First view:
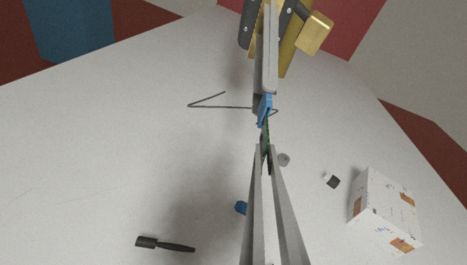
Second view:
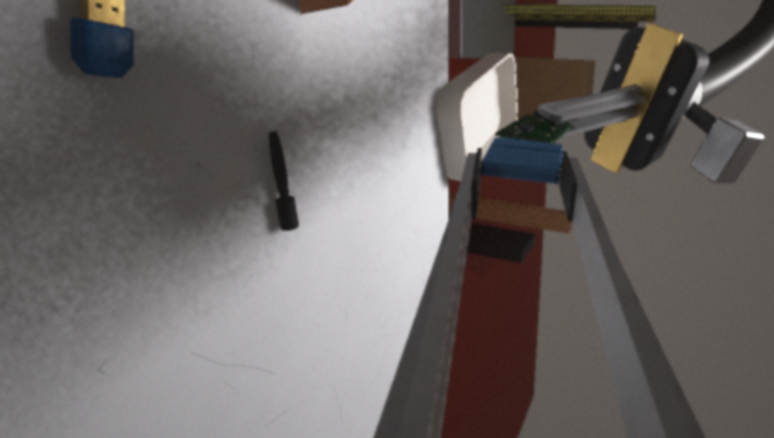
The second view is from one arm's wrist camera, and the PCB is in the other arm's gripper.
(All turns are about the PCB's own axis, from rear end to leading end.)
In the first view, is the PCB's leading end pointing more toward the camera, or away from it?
away
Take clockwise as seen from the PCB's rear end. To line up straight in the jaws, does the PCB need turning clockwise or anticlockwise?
anticlockwise
